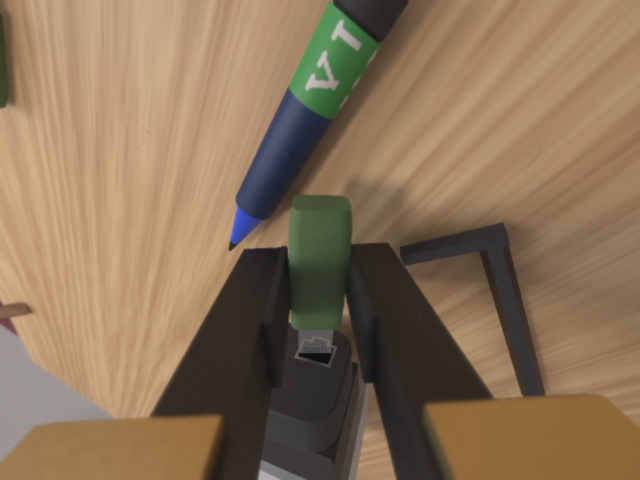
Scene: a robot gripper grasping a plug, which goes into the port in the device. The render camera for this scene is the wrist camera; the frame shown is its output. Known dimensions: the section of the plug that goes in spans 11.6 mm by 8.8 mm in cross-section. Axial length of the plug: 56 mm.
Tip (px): (314, 345)
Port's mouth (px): (315, 352)
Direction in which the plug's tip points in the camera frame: [-0.04, 0.86, 0.50]
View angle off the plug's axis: 38 degrees
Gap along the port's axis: 4 mm
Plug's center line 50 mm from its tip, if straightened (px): (297, 224)
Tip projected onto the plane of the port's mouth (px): (315, 352)
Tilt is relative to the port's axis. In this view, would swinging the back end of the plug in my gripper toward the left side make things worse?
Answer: No
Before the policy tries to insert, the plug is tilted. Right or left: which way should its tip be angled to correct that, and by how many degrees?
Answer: Right, 7 degrees
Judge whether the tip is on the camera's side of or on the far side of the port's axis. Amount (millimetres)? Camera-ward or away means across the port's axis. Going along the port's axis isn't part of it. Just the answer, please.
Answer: 0 mm
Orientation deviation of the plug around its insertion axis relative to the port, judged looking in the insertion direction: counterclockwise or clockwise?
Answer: counterclockwise
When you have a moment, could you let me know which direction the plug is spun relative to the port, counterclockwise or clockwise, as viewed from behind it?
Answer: Counterclockwise
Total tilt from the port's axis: 7 degrees
